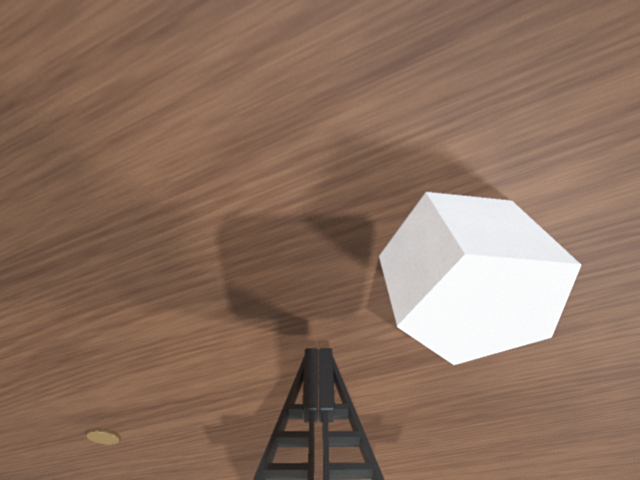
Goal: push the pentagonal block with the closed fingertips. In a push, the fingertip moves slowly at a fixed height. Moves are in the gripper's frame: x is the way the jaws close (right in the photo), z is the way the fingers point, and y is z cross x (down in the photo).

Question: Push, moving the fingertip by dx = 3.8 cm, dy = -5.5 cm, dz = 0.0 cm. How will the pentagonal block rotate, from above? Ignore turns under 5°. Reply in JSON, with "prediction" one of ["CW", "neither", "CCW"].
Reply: {"prediction": "CW"}

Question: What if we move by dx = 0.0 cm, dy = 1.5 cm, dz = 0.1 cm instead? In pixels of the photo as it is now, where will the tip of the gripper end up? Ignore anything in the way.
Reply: [318, 372]

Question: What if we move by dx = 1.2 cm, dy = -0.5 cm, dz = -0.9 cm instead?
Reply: [350, 367]
